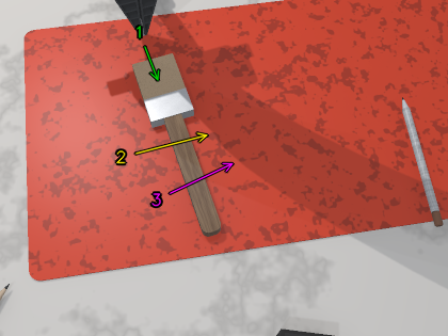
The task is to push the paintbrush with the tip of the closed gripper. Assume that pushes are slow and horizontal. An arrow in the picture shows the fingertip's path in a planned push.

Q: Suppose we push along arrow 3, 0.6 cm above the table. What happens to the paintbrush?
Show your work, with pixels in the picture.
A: The push goes from (169, 193) to (232, 163).
In the picture, it goes mostly right.
The center of mass is at (175, 124).
The push's line passes below the center of mass.
Pushing right, below the center of mass, turns it counterclockwise.
Answer: It slides, and turns counterclockwise by about 30° (seen from above).
